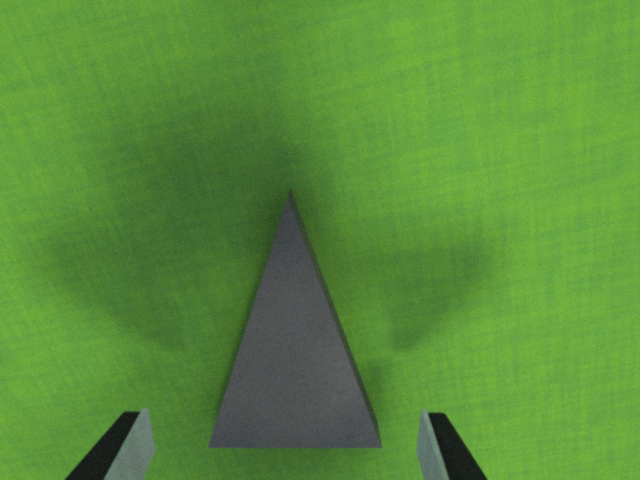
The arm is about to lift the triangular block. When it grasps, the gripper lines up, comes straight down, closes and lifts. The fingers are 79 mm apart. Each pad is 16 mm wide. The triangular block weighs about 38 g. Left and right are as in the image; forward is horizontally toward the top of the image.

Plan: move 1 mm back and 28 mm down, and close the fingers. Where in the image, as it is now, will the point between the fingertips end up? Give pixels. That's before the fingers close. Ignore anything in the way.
(291, 369)

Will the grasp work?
Yes.

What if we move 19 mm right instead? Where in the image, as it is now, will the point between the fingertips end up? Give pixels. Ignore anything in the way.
(349, 429)

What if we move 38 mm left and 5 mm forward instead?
(155, 417)
